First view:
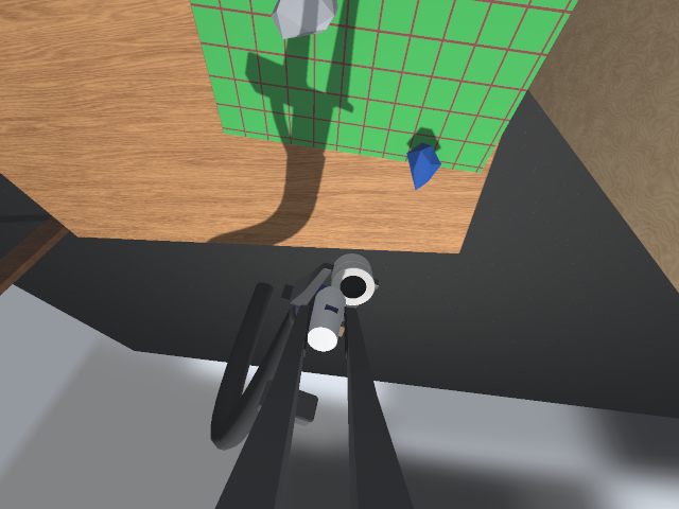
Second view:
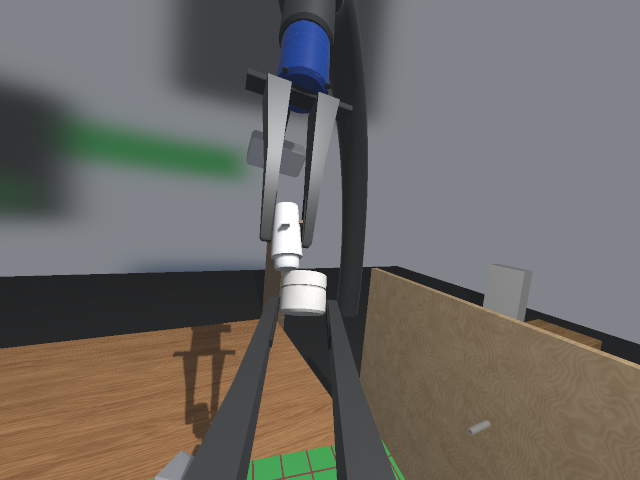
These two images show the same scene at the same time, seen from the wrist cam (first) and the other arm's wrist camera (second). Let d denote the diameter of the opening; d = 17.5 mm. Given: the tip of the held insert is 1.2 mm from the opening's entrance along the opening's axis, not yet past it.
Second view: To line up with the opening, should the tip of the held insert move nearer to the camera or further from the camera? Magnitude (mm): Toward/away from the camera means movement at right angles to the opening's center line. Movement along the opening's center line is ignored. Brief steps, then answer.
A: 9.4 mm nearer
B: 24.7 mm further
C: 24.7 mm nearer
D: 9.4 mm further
The second view: tip at (286, 269), opening at (304, 275)
The first view: tip at (332, 295), opening at (353, 287)
Let g be the gap along the axis, d the offset away from the second view's camera, and s the offset to the right in the second view
s ≈ -11.5 mm
In the second view it looks 3.5 mm out along the axis: 0.97 g - 0.24 d - 0.01 s = 3.5
In the first view it looks 3.8 mm out along the axis: 0.51 g - 0.78 d + 0.36 s = 3.8
Solving: g = 1.2 mm, d = -9.4 mm
So: D

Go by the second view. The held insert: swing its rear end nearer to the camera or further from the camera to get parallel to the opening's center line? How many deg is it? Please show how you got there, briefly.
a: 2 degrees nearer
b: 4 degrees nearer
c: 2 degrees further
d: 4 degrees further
Tip at (286, 269)
30 mm back along its center line: (286, 224)
If it were straight, that would be at (290, 225)
The difference has a component of 0.7 px nearer to the camera
At about 0.64 px/mm, that's 0.7 / 0.64 = 1.1 mm
Its rear end leans asin(1.1 / 30) = 2° that way, so its tip points further from the camera
So: c
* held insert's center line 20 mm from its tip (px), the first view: (327, 313)
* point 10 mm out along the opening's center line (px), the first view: (353, 295)
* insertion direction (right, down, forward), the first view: [-0.01, -0.39, 0.92]
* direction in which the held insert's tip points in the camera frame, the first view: [0.09, -0.39, 0.91]
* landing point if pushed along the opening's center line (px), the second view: (286, 271)
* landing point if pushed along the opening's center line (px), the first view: (332, 294)

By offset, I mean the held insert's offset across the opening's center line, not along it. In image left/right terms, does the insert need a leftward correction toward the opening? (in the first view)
No

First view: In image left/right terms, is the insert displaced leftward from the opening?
Yes
